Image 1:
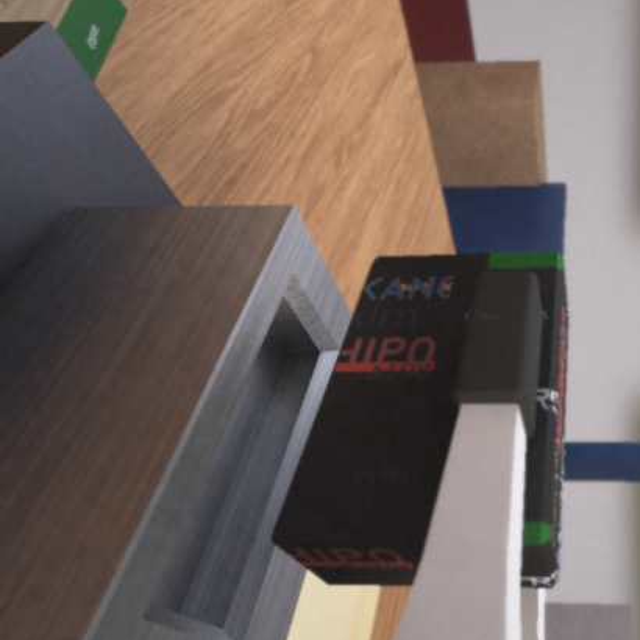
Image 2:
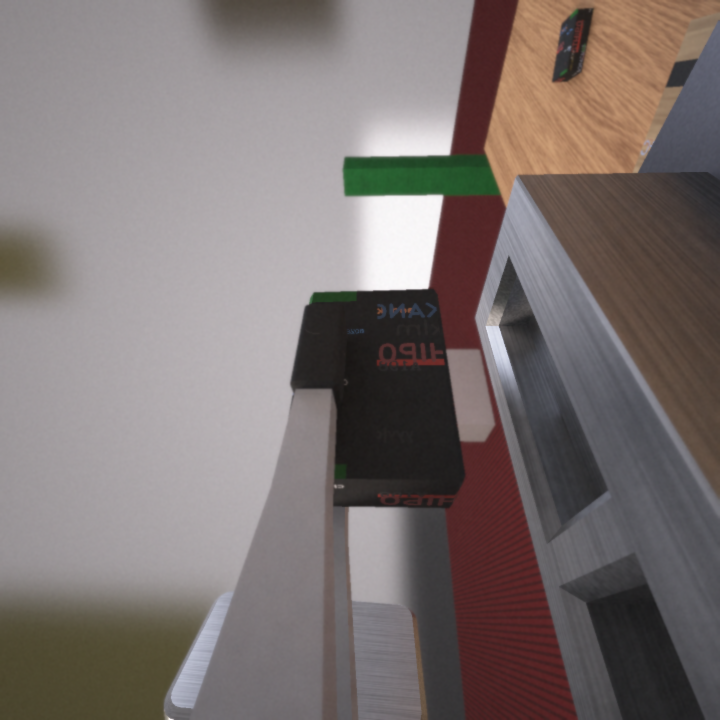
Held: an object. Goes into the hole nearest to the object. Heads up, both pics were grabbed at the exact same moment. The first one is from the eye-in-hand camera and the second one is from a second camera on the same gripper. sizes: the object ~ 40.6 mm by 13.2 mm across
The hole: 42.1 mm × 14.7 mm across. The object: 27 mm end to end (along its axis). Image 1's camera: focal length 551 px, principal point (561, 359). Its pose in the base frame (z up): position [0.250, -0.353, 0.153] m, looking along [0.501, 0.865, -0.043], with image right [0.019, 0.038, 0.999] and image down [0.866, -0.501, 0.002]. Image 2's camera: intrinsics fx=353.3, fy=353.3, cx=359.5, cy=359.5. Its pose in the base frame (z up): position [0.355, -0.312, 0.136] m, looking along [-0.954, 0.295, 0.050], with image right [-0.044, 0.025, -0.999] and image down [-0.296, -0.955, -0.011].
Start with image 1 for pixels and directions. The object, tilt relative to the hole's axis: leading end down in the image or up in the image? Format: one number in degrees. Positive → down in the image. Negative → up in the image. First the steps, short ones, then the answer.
Leading end at (348, 403)
20 mm back along its center line: (503, 401)
If it were straight, that would be at (504, 404)
The difference has a component of 2.3 px up in the image
At about 8.02 px/mm, that's 2.3 / 8.02 = 0.3 mm
Its rear end leans asin(0.3 / 20) = 1° that way, so its leading end points down in the image
Answer: 1
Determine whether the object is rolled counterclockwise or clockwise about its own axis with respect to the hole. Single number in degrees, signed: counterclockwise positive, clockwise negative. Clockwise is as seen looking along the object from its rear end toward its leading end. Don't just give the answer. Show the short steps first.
Across its leading end, its midline runs from (297, 557) to (384, 294)
Matched to the hole, that would run from (300, 559) to (382, 290)
So it's rolled about 3° clockwise
Answer: -3
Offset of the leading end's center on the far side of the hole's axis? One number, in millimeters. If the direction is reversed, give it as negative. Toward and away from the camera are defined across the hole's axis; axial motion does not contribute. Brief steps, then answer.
Image 1: leading end at (348, 403), hole at (269, 446)
Image 2: leading end at (445, 386), hole at (525, 379)
Let g be the gap along the axis, d the offset away from image 1's camera, and s the offset downward in image 1
s ≈ -5.6 mm
In image 1 it looks 8.4 mm out along the axis: 0.87 g + 0.5 d + 0.02 s = 8.4
In image 2 it looks 1.4 mm across the axis (down is positive): -0.92 d + 0.39 s = 1.4
Solving: g = 12.0 mm, d = -3.9 mm
Answer: -3.9
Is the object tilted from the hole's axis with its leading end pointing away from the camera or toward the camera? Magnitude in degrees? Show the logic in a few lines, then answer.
If it were straight, the object would be seen about 66° from end-on
It's seen about 65° from end-on
Its rear end leans 66 - 65 = 1° toward the camera, so its leading end points away from the camera
Answer: Away, 1°
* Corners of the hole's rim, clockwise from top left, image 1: (294, 292), (332, 352), (238, 629), (164, 601)
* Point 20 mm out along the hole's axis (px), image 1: (416, 447)
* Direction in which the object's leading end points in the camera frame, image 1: [-1.00, 0.02, 0.07]
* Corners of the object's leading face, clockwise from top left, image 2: (437, 294), (465, 476), (454, 501), (432, 331)
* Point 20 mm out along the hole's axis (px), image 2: (406, 378)
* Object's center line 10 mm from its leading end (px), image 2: (392, 386)
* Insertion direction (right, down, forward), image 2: [1.00, 0.01, -0.05]
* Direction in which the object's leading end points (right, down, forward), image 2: [1.00, -0.02, -0.07]
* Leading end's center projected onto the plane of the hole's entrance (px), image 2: (510, 386)
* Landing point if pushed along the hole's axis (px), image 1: (255, 402)
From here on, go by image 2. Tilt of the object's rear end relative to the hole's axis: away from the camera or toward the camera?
Away
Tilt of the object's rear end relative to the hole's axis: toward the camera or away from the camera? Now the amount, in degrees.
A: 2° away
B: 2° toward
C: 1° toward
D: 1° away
A
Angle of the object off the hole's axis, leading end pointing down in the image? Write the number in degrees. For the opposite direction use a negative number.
-1
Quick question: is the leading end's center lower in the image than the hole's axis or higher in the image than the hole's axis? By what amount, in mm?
Lower, 1.3 mm
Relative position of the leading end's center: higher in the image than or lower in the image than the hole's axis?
Lower
